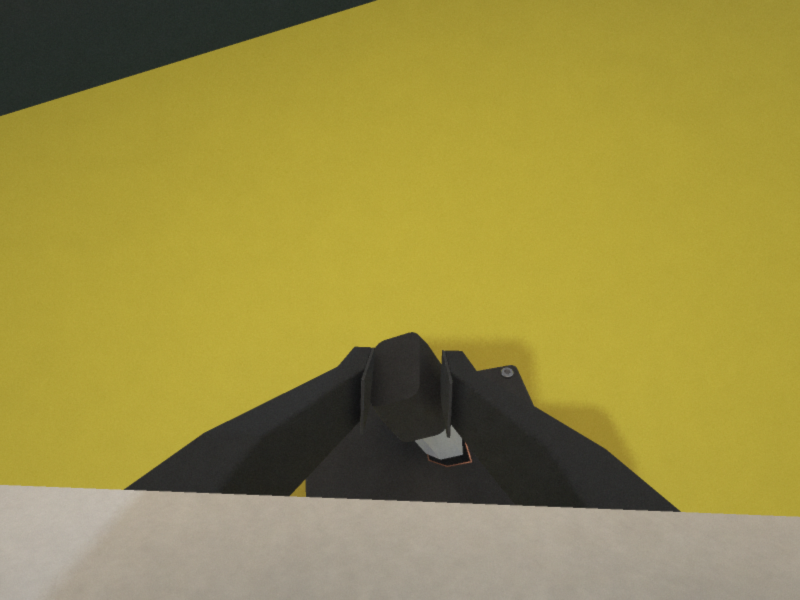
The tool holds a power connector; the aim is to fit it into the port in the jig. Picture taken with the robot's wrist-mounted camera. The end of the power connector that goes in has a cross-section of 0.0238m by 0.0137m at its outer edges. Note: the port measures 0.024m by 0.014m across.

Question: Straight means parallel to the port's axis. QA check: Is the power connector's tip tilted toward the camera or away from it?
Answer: The tip is tilted 3.6° away from the camera.
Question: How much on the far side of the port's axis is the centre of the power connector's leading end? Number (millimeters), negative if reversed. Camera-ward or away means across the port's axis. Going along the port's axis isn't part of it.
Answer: 0.0
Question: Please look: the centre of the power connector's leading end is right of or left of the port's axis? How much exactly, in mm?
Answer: 0.0 mm
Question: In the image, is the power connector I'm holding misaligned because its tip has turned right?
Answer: Yes
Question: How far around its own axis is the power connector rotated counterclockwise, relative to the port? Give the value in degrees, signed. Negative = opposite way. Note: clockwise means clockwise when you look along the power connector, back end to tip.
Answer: -11.5
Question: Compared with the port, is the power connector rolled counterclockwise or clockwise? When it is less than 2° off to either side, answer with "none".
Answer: clockwise
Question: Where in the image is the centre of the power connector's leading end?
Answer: (443, 428)
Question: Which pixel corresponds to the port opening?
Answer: (443, 436)
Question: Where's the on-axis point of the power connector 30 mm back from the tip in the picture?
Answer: (407, 383)
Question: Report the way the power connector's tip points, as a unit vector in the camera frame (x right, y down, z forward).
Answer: [0.43, 0.66, 0.62]
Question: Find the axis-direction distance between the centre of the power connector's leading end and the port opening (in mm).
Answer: 4.7 mm
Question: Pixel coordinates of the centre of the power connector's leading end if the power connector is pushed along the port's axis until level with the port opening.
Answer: (443, 436)
